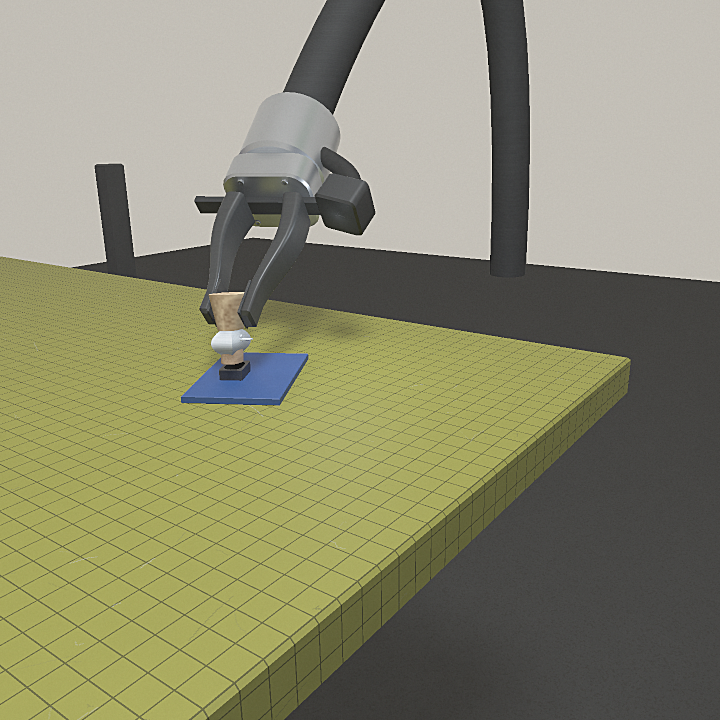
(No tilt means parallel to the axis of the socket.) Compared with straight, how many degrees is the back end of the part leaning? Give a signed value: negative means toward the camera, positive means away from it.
+9°
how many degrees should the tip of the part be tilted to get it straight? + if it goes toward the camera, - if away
-9°
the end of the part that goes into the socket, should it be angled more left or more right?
right
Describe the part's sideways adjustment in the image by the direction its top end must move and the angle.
Left, 2°
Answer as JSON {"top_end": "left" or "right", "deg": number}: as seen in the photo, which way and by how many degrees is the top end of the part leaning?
{"top_end": "right", "deg": 2}
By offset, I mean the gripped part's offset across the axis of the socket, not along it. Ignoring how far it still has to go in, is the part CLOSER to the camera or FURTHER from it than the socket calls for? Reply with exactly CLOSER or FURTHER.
CLOSER
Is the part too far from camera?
No
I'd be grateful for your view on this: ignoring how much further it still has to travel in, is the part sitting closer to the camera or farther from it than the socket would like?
closer
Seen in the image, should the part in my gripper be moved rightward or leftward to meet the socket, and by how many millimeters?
Rightward, 1.3 mm
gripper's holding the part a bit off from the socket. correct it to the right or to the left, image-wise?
to the right
